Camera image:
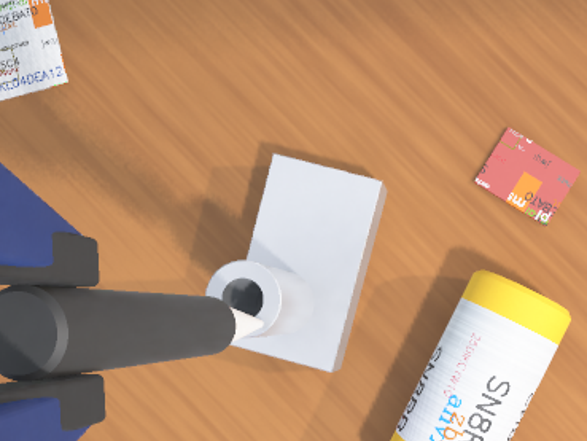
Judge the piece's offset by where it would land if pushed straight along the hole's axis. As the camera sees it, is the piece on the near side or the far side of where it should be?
the near side
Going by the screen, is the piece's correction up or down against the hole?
The correction is up on the screen.
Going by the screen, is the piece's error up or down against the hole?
The error is down on the screen.
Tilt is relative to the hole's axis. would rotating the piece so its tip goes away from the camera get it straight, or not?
yes
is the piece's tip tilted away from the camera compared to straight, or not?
no
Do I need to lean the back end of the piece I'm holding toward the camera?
Yes.
